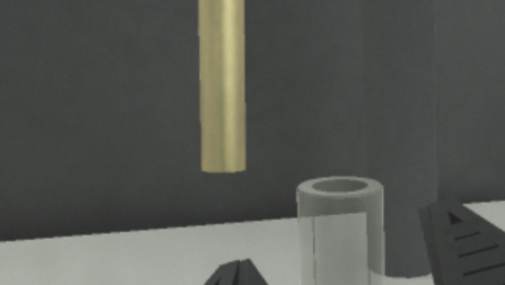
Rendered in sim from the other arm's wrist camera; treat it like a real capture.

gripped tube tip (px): [223, 169]
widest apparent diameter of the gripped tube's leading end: 44 px
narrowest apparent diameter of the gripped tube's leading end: 6 px
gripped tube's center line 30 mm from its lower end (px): [221, 33]
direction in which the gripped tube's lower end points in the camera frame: [0.00, 1.00, 0.09]
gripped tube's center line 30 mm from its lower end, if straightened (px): [216, 33]
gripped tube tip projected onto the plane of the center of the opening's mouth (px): [224, 174]
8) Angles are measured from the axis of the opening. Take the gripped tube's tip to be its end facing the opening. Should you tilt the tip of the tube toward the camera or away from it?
away
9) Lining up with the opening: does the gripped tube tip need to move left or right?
right
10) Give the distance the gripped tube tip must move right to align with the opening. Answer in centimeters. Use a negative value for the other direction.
2.44
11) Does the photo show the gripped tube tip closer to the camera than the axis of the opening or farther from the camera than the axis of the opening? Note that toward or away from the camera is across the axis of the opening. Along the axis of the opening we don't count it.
farther
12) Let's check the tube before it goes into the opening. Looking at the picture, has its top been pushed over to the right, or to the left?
Right
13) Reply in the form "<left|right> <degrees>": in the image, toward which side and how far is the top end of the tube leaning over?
right 2.0
